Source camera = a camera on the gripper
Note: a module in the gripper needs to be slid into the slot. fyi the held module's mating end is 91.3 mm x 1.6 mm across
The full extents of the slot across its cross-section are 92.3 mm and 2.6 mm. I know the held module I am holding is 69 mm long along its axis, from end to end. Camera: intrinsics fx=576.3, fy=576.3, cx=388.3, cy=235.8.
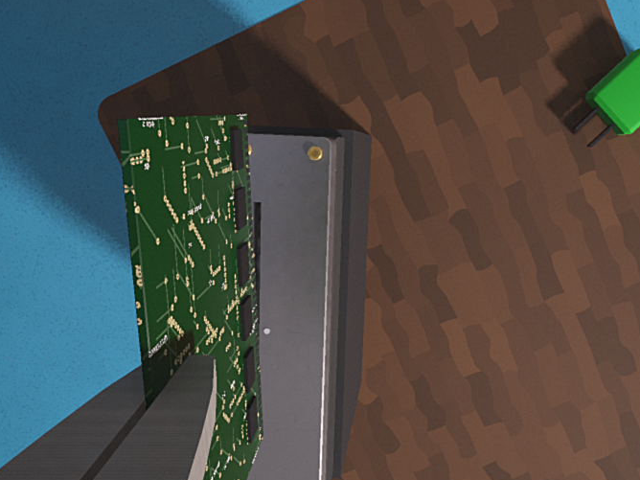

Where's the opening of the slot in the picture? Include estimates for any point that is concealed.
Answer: (255, 330)
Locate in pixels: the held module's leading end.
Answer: (252, 284)
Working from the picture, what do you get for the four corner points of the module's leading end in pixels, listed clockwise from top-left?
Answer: (241, 123), (247, 123), (263, 428), (257, 428)
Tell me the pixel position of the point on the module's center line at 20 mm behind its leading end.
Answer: (233, 309)
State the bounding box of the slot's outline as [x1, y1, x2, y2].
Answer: [250, 205, 261, 446]
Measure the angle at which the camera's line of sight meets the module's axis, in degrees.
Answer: 22
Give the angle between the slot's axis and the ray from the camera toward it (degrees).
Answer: 23
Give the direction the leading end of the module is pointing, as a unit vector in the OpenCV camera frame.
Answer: [0.00, -0.22, 0.98]
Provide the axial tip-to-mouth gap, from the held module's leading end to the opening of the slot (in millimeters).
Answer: 45
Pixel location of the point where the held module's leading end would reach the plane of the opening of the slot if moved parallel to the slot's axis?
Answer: (287, 255)
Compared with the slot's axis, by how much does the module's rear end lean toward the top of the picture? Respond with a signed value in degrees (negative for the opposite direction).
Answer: -4
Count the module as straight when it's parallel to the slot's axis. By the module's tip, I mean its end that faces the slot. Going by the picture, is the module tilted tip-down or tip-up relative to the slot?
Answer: tip-up
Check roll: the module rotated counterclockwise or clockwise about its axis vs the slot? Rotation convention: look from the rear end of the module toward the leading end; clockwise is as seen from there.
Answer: Counterclockwise
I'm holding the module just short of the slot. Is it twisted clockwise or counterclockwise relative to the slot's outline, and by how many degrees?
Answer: Counterclockwise, 3 degrees.
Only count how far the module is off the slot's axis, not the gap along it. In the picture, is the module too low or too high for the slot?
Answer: It's too high in the picture.
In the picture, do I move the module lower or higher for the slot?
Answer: Move it lower in the picture.
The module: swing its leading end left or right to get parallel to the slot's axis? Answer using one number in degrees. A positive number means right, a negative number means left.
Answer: 2
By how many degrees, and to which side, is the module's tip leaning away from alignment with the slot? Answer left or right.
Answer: 2 degrees, left
